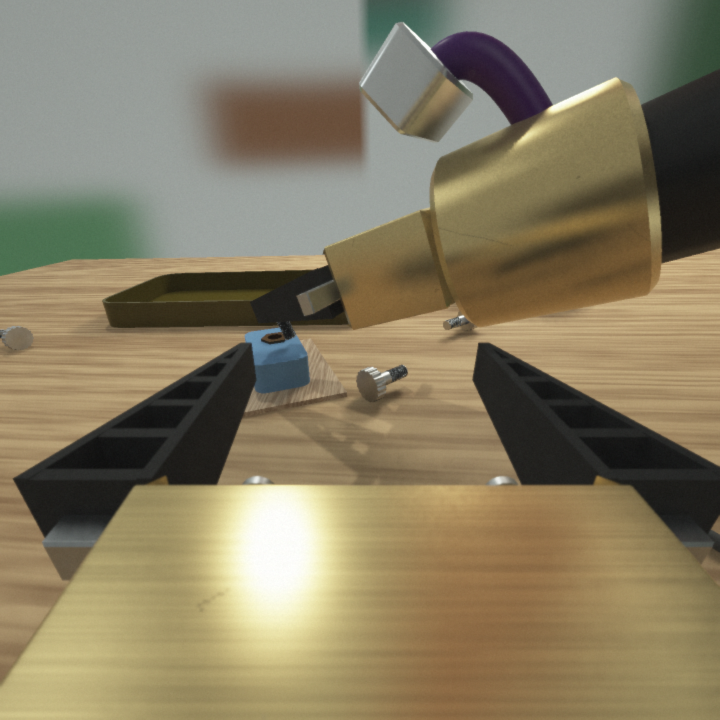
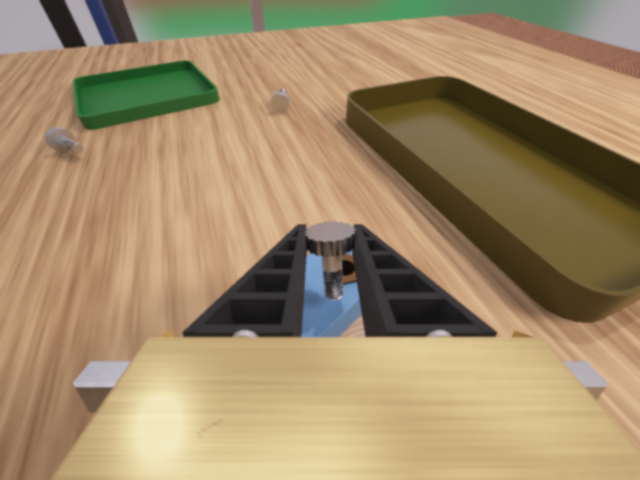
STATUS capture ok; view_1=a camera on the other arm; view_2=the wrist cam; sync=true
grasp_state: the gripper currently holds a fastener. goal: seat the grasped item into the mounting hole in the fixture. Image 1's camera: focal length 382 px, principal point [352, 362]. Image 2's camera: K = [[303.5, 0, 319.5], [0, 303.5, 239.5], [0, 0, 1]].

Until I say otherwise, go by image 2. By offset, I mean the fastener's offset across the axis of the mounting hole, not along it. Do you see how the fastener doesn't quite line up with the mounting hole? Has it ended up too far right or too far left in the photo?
It's ended up too far left.
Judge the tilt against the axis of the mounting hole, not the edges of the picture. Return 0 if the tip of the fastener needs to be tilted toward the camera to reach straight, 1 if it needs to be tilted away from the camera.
1
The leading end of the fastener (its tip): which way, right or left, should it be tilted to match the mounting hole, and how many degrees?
Left, 6°
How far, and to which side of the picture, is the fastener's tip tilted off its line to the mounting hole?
6° to the right
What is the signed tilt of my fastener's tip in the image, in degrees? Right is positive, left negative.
6°
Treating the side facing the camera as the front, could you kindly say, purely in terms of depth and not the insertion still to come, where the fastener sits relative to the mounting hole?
In front of it
